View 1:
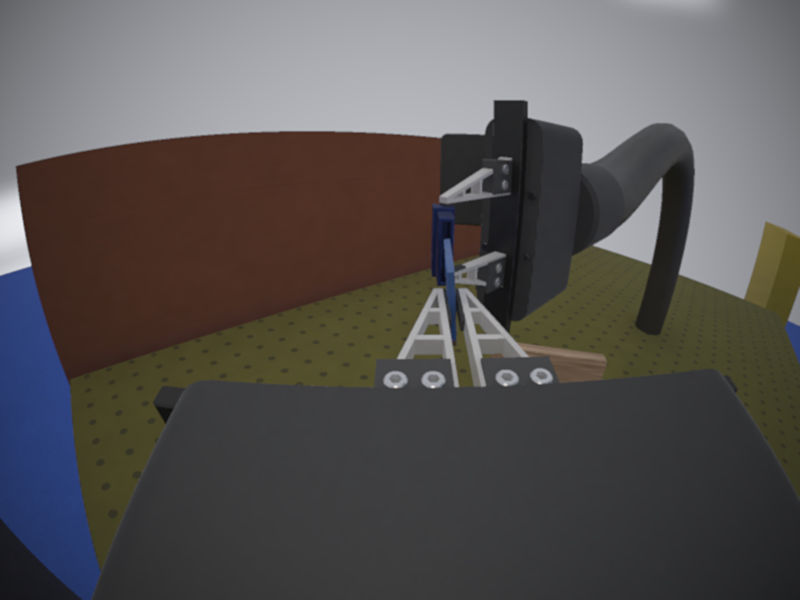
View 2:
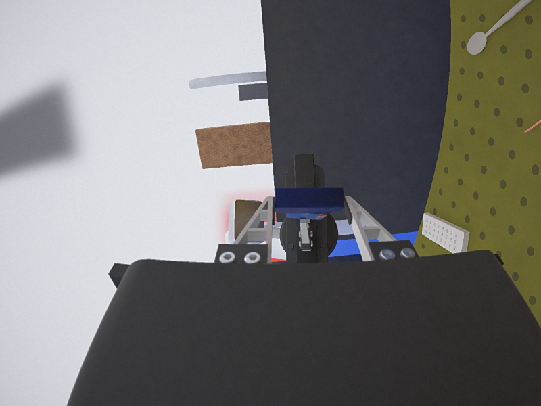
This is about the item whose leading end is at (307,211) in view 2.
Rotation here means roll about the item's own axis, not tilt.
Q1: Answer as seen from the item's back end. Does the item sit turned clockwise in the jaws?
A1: no

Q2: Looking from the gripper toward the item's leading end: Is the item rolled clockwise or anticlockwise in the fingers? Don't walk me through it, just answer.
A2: anticlockwise

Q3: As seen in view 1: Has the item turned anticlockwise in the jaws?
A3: yes
